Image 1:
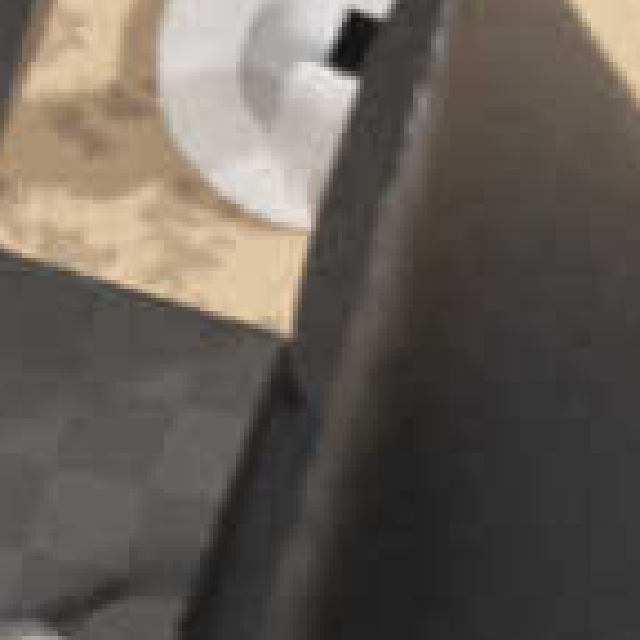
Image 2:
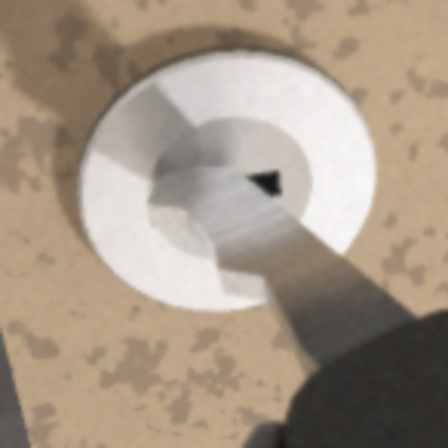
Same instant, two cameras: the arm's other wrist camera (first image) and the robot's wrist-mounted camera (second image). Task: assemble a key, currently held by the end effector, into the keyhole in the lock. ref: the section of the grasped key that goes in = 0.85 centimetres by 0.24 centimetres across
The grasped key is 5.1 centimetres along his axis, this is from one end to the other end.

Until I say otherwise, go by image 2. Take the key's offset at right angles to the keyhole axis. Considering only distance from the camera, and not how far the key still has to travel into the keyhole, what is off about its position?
It is too close to the camera
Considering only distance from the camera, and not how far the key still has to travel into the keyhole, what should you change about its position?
Move it farther from the camera
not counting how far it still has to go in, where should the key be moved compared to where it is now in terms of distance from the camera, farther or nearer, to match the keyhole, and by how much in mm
farther, 2.6 mm
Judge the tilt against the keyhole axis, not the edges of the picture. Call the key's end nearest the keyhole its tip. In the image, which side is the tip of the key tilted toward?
Left
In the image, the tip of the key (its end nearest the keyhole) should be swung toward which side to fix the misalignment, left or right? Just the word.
right
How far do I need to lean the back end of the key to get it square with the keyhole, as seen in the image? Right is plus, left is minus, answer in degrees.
-21°
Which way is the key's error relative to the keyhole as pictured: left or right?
Left
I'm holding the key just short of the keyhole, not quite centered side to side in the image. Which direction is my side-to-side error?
Leftward.
